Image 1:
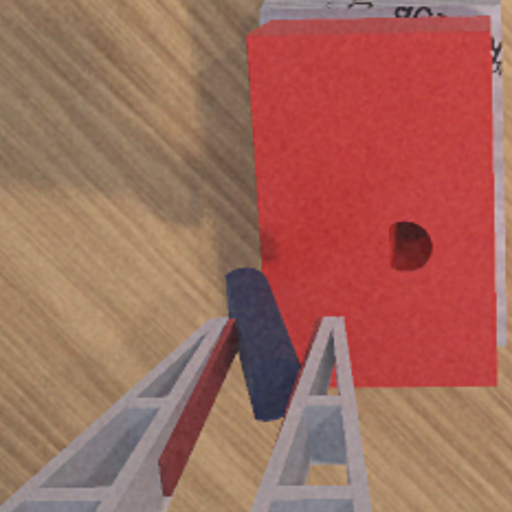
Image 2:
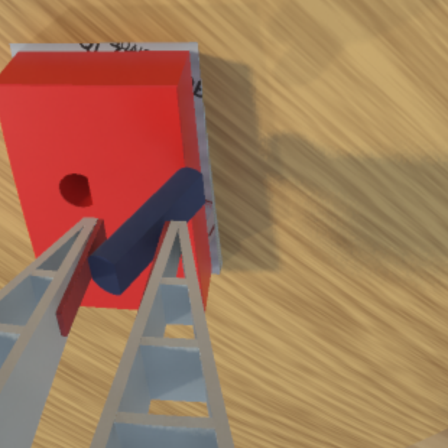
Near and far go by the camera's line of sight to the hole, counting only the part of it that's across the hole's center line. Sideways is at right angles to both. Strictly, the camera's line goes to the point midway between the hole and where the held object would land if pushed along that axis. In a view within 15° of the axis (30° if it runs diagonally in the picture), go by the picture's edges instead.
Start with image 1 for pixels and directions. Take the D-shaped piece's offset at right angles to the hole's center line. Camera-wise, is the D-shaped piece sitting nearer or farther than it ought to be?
farther
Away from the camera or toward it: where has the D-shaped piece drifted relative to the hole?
Away from it
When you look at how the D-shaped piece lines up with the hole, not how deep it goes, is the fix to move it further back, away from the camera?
No
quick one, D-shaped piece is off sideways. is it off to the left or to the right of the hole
to the left
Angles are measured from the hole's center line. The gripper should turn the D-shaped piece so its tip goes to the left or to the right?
So the tip goes to the right.
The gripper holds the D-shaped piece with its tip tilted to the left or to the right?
The tip is tilted to the left.
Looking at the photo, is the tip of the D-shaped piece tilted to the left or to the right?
To the left.
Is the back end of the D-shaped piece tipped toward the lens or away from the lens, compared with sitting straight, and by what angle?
Toward the lens, 10°
